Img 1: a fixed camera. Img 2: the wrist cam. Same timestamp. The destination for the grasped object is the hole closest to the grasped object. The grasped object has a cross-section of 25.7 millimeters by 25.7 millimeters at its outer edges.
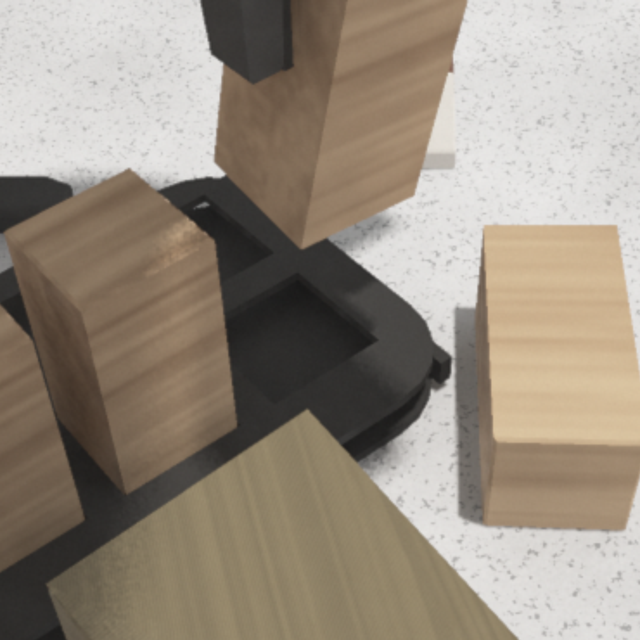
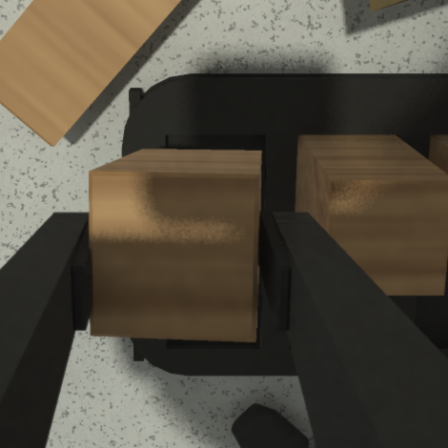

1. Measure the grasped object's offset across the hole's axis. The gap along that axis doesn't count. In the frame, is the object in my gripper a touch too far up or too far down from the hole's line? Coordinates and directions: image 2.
up
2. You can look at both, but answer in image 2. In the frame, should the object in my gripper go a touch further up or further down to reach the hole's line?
down
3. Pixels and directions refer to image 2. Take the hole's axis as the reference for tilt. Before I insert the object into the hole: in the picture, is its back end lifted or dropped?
Lifted
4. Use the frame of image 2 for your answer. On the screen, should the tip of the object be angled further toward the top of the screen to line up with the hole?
Yes
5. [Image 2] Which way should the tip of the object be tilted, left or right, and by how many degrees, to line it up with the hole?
Left, 6 degrees
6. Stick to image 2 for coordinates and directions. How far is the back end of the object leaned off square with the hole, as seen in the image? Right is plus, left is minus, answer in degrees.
-6°
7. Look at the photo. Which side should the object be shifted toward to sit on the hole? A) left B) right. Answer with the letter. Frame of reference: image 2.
B
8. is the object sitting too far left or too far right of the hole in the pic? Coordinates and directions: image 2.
too far left
